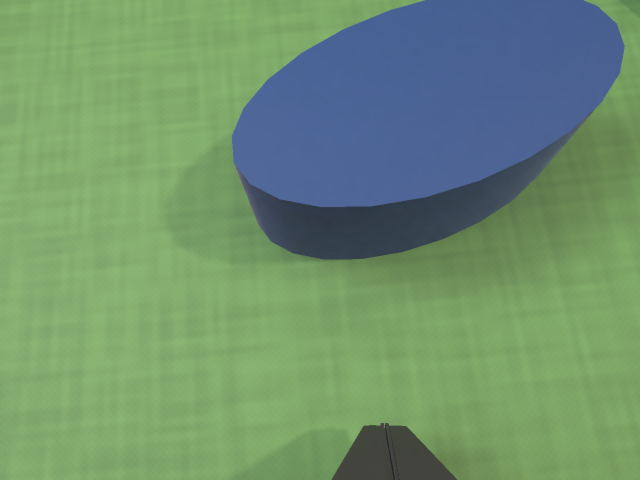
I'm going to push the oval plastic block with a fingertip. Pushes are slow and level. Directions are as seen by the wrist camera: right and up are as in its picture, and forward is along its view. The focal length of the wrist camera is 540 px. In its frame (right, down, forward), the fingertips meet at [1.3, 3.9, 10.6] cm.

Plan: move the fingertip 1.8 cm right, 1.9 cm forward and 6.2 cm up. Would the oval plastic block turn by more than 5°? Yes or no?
Yes

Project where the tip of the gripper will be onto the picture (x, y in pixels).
[451, 141]

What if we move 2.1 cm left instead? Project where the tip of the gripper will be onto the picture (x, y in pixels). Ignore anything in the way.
[278, 436]
